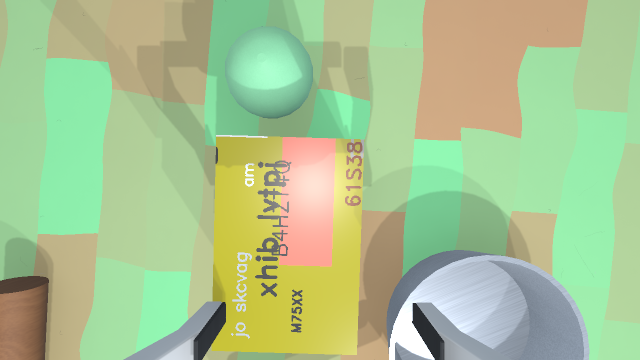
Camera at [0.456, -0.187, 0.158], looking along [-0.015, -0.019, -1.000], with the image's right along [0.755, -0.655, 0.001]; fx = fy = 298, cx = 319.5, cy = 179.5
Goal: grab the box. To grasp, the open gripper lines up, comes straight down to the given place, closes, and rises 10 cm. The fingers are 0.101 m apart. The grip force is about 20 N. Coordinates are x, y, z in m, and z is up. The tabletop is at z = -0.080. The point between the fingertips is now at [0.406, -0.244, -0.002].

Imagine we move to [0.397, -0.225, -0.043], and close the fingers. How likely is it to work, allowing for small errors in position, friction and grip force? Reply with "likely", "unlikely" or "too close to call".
likely

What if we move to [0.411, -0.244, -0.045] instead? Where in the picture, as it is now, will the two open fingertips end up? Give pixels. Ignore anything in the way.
[250, 278] and [398, 279]
